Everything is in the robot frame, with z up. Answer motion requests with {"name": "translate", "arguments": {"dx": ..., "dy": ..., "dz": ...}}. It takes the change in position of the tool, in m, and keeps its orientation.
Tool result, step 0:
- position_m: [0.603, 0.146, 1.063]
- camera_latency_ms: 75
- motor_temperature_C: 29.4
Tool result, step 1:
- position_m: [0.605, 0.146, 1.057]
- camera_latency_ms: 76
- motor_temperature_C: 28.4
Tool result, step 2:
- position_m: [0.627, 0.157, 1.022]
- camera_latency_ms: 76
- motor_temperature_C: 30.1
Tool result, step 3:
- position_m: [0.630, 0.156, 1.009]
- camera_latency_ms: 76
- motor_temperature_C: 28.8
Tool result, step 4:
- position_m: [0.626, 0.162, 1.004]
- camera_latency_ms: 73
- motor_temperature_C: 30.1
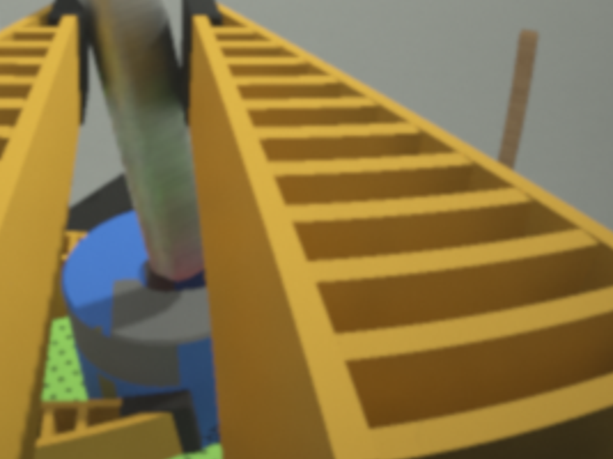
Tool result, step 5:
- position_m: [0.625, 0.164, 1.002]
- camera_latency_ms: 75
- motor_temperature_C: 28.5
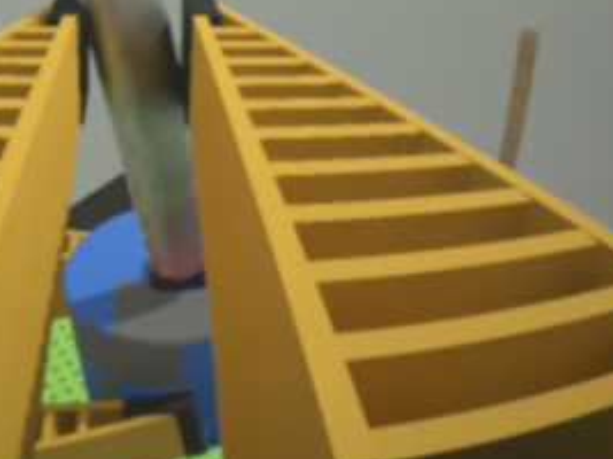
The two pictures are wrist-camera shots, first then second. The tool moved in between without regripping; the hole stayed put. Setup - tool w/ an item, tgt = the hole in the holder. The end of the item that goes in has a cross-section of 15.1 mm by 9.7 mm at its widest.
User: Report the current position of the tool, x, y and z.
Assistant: [0.625, 0.164, 1.002]

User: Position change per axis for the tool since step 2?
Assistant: [-0.002, 0.007, -0.020]
